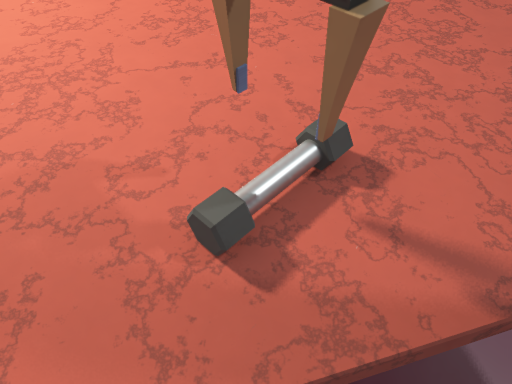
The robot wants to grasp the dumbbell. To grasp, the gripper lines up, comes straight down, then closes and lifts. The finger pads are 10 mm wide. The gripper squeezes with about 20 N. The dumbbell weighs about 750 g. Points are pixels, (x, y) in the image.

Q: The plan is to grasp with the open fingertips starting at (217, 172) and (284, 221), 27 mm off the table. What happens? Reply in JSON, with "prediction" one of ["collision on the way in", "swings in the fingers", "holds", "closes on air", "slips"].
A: {"prediction": "slips"}
